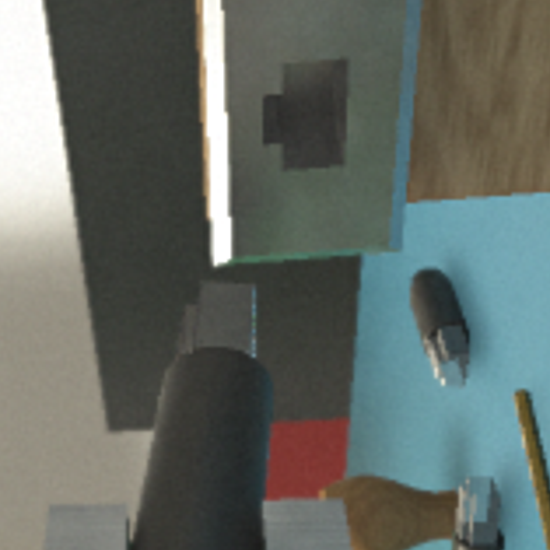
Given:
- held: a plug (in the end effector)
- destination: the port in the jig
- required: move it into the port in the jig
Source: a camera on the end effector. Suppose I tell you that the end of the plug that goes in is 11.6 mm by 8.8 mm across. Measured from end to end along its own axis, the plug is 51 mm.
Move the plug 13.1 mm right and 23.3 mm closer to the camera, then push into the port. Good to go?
Not yet. Swing the plug's back end 7° right and 2° closer to the camera, pivoting on its tip. Roll it 2° counterclockwise, as seen from its back end. Then make that move, and push it straight in.
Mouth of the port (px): (314, 116)
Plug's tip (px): (228, 320)
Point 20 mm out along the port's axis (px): (332, 196)
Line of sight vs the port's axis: 23°
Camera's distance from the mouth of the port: 13.8 cm
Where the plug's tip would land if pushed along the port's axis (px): (228, 313)
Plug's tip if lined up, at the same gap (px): (316, 123)
